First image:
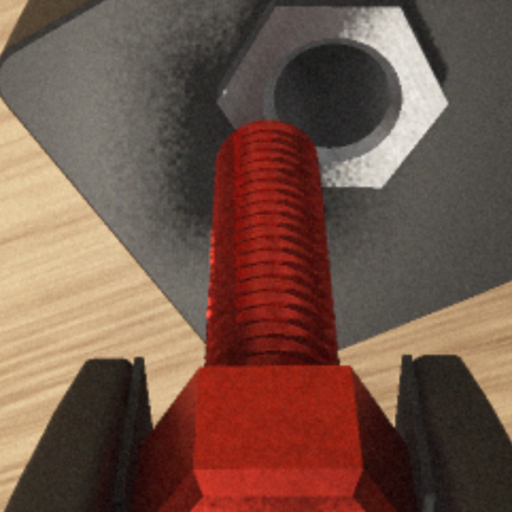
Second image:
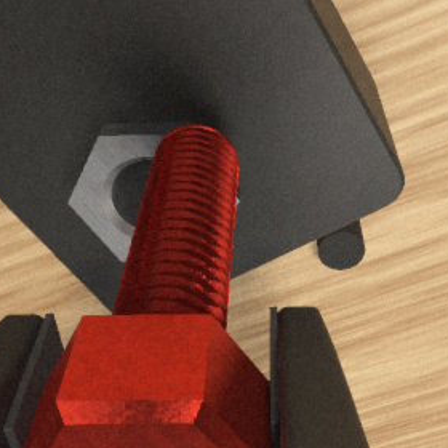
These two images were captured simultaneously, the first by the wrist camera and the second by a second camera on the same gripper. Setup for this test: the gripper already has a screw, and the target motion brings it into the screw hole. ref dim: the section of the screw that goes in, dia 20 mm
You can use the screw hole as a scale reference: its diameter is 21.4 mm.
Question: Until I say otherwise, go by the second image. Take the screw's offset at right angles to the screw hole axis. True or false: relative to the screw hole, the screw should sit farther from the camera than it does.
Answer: True

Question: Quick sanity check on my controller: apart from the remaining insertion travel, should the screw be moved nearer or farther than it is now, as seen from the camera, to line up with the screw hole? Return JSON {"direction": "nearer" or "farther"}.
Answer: {"direction": "farther"}

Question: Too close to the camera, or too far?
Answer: Too close.

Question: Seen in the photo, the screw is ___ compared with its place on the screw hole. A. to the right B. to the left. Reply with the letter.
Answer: A

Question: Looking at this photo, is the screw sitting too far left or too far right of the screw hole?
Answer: It's sitting too far right.

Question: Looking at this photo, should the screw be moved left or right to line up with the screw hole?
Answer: It should be moved left.
